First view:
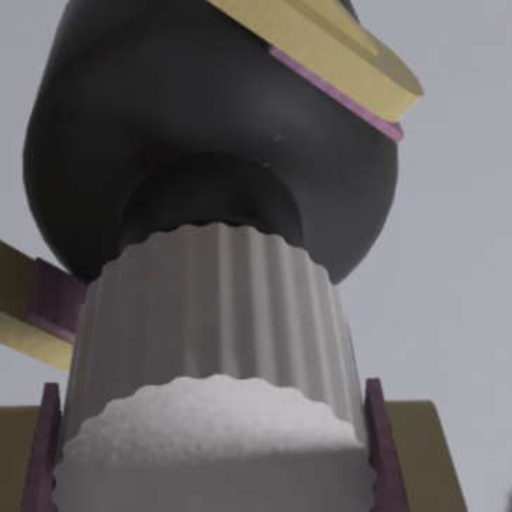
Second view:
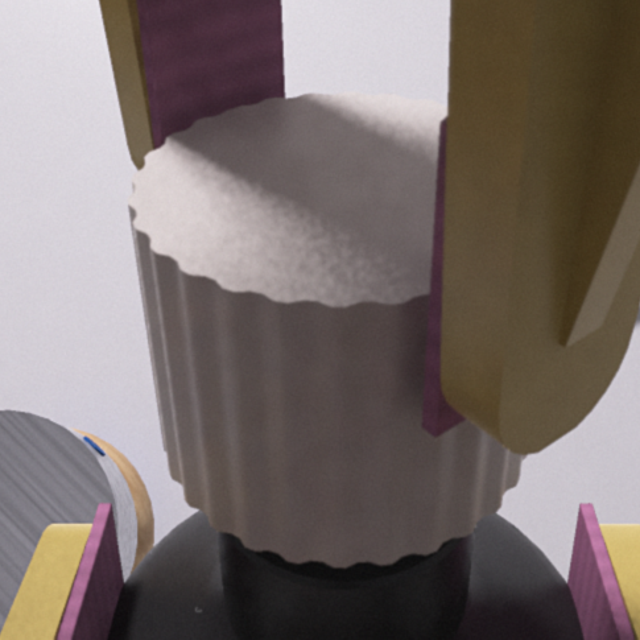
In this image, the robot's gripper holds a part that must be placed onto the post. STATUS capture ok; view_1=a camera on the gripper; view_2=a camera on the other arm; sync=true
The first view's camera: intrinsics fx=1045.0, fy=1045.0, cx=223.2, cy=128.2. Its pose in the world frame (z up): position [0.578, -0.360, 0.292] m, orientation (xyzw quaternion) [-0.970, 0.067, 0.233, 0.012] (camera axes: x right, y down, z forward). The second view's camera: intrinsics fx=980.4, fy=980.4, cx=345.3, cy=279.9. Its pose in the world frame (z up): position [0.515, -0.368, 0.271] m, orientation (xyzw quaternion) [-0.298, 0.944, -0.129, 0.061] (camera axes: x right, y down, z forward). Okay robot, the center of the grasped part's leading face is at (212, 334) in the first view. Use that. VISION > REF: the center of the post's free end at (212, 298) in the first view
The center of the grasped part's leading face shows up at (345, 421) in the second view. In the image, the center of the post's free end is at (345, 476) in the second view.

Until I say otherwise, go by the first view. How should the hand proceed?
It's lined up and straight, so guide it straight on.
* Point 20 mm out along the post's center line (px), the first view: (213, 429)
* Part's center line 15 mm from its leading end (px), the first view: (214, 439)
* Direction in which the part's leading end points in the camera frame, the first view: [-0.02, -0.49, 0.87]
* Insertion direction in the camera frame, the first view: [-0.02, -0.49, 0.87]
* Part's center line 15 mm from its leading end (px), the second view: (345, 265)
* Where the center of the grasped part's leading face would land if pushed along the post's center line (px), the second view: (345, 476)
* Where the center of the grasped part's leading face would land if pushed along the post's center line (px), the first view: (212, 298)
